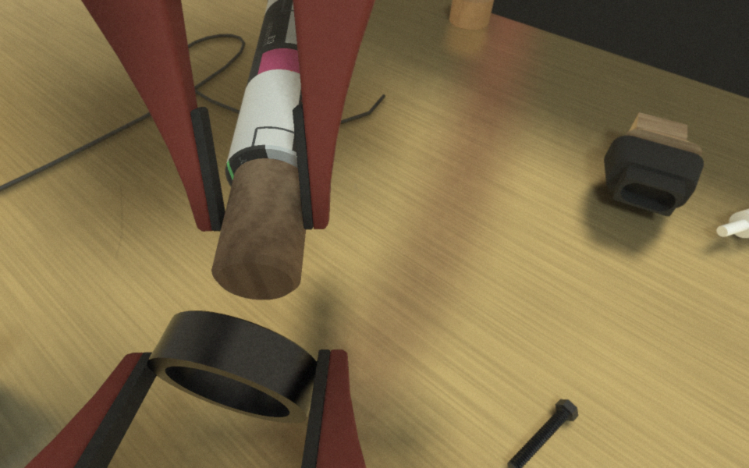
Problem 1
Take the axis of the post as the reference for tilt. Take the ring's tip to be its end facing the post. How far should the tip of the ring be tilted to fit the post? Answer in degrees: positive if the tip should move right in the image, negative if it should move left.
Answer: -14°

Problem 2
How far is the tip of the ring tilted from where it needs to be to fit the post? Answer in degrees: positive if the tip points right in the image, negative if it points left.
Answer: +14°

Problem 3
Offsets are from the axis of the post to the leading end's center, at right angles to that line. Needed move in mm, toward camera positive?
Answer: 2.5 mm

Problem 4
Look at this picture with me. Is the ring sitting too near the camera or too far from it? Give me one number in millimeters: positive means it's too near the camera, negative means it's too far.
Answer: -2.5 mm

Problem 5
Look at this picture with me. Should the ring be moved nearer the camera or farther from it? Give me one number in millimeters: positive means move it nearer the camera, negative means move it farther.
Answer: +2.5 mm
